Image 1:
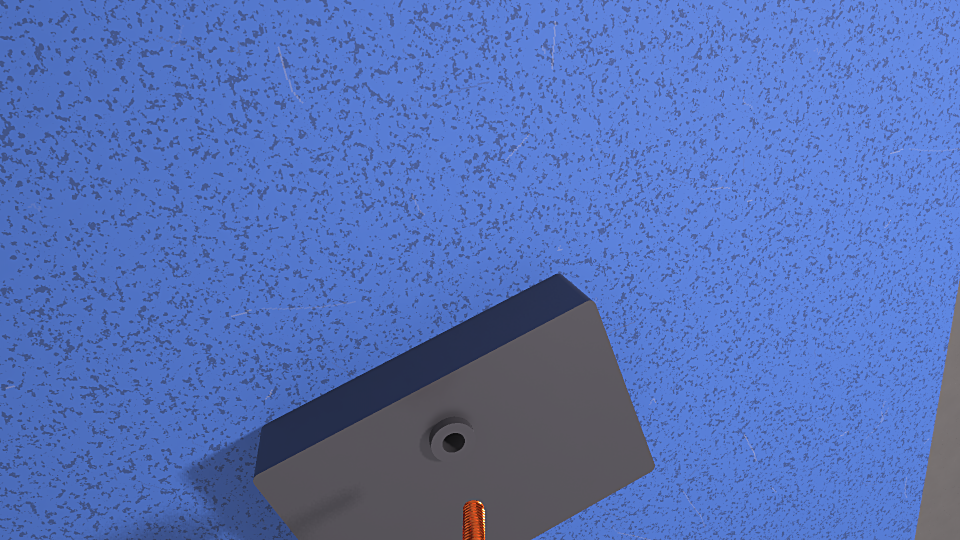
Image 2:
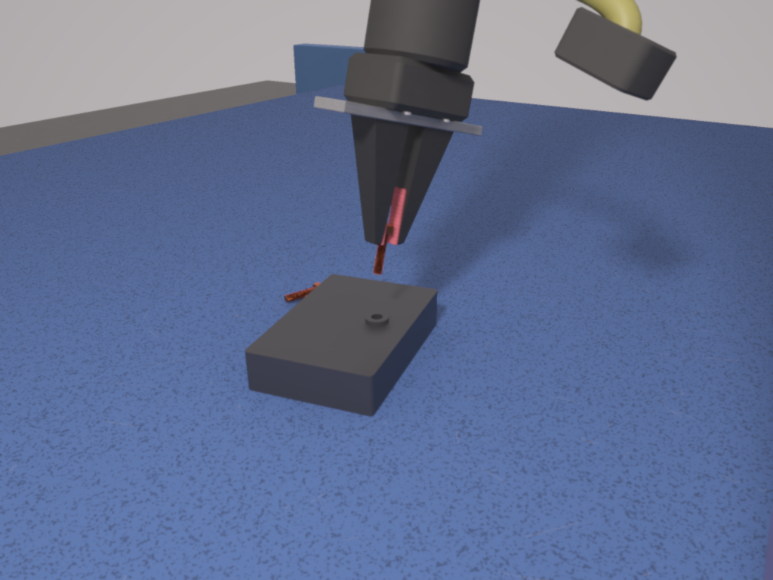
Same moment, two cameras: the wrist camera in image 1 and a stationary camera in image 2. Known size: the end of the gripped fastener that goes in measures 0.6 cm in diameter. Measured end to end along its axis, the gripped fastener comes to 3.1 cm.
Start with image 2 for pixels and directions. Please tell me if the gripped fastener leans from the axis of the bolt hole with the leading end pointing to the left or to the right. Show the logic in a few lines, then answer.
Leading end at (377, 273)
10 mm back along its center line: (380, 257)
If it were straight, that would be at (377, 258)
The difference has a component of 3.0 px to the right
At about 1.67 px/mm, that's 3.0 / 1.67 = 1.8 mm
Its back end leans asin(1.8 / 10) = 10° that way, so its leading end points to the left
Answer: Left
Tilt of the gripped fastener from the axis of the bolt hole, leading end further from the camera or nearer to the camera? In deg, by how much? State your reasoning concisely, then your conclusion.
Leading end at (377, 273)
10 mm back along its center line: (380, 257)
If it were straight, that would be at (377, 258)
The difference has a component of 1.1 px further from the camera
At about 0.63 px/mm, that's 1.1 / 0.63 = 1.7 mm
Its back end leans asin(1.7 / 10) = 10° that way, so its leading end points nearer to the camera
Answer: 10 deg nearer
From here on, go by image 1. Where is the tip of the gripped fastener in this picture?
(473, 508)
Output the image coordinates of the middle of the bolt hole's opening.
(453, 442)
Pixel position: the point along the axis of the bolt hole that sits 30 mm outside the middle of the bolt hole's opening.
(478, 510)
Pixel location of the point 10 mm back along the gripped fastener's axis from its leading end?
(473, 537)
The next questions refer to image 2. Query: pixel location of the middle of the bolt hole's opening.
(376, 316)
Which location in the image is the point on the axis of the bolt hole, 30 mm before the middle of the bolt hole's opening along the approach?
(376, 272)
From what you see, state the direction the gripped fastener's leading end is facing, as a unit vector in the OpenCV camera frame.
[-0.16, 0.96, 0.24]
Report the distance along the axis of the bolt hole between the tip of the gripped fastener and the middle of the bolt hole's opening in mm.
28.9 mm
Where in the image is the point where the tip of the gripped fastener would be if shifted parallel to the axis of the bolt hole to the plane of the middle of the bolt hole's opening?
(378, 316)
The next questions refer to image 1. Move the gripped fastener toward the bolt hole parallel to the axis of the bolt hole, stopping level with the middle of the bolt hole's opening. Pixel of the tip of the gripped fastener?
(450, 443)
